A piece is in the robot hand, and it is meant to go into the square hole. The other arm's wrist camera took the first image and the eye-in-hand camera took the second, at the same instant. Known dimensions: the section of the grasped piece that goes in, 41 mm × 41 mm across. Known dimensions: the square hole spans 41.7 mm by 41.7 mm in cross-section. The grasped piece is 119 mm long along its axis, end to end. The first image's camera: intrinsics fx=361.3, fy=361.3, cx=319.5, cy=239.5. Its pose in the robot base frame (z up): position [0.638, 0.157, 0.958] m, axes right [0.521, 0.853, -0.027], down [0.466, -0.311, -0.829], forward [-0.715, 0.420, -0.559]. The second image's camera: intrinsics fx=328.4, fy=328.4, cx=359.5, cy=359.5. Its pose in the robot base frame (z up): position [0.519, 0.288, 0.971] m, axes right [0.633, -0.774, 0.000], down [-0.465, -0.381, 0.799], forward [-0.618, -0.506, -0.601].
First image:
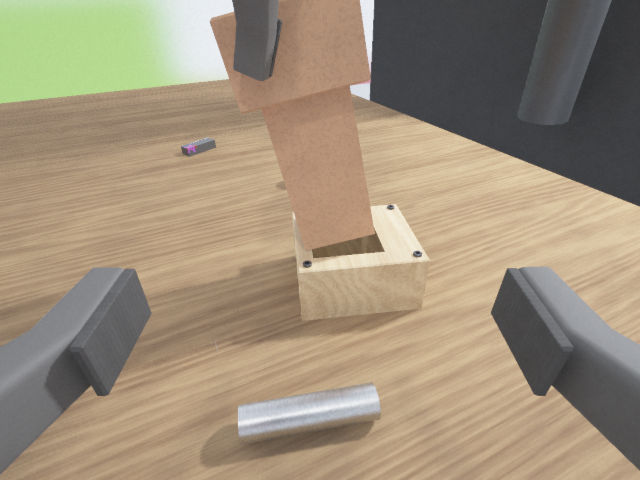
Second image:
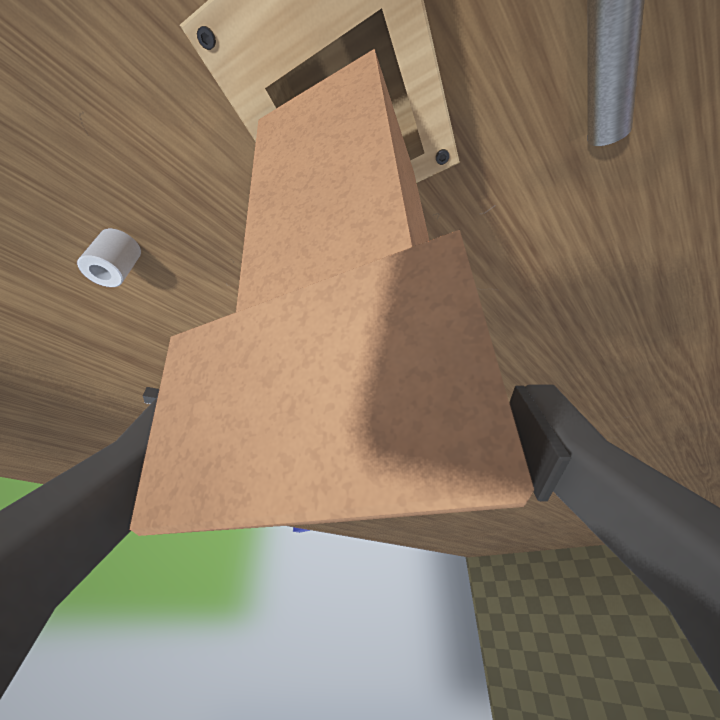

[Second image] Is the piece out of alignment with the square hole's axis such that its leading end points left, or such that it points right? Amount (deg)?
5 deg left
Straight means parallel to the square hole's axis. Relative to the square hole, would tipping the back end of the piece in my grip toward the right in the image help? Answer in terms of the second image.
No
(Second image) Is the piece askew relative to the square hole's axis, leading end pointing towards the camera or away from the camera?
Towards
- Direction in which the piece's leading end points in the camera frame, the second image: [-0.07, -0.89, 0.44]
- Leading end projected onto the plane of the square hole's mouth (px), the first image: (335, 231)
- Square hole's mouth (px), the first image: (343, 235)
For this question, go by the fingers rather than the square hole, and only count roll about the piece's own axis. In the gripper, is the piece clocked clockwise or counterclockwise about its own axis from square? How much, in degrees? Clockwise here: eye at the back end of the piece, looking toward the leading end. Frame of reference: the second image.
24 deg counterclockwise
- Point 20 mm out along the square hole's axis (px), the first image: (343, 206)
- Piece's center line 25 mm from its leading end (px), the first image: (327, 188)
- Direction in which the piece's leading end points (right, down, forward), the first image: [0.22, 0.80, 0.55]
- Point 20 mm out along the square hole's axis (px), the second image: (349, 146)
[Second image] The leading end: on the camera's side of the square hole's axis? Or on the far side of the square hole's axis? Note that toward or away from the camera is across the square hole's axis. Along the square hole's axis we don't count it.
Far side
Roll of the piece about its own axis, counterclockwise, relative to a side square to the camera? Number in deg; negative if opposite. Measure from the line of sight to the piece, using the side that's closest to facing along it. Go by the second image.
+22
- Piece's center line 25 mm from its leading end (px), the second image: (346, 195)
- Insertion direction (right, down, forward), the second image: [0.00, -0.80, 0.60]
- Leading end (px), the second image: (342, 148)
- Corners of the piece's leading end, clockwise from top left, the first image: (301, 215), (361, 201), (375, 233), (305, 250)
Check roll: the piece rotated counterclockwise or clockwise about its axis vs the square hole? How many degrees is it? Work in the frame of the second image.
1 deg clockwise
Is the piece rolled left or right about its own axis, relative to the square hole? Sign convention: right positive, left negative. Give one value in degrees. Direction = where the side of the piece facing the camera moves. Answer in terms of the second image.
+1
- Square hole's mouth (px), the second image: (350, 123)
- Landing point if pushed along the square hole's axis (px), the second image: (343, 141)
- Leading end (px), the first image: (335, 224)
